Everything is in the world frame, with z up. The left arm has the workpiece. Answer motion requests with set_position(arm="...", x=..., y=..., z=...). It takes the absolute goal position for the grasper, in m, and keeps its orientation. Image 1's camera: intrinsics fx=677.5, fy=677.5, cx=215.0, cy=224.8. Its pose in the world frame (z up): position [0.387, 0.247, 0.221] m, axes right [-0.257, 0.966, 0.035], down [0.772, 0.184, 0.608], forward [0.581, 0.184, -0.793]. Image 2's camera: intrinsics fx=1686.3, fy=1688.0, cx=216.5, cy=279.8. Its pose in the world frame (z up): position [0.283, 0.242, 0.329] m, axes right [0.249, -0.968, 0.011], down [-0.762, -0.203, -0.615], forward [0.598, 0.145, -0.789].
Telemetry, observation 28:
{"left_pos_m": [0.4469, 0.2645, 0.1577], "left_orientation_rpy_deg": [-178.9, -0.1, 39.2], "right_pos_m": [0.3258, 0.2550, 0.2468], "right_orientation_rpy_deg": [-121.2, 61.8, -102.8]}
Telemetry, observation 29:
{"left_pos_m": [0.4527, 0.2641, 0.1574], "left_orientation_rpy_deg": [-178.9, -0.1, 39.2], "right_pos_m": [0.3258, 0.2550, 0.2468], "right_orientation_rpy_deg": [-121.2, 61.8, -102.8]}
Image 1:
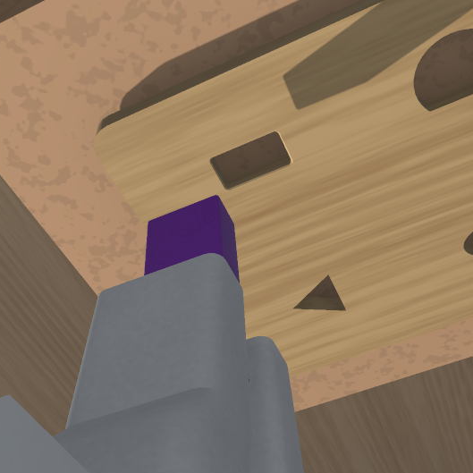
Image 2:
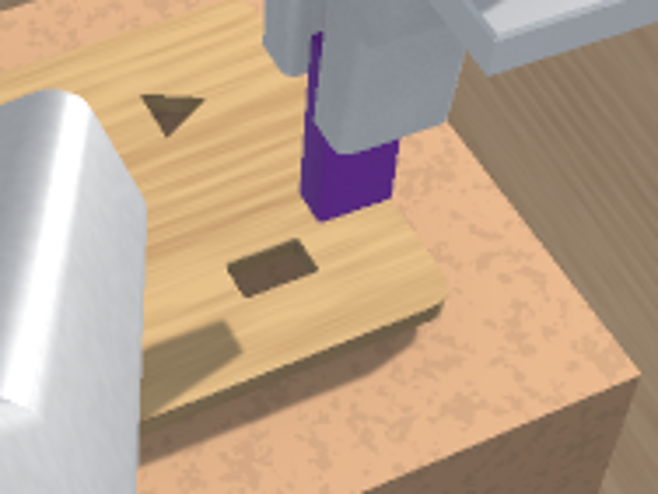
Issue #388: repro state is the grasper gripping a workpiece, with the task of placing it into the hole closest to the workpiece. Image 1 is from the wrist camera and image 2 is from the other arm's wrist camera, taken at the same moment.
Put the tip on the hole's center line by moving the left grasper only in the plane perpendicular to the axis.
set_position(arm="left", x=0.4473, y=0.2741, z=0.1574)
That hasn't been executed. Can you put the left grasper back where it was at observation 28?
set_position(arm="left", x=0.4469, y=0.2645, z=0.1577)
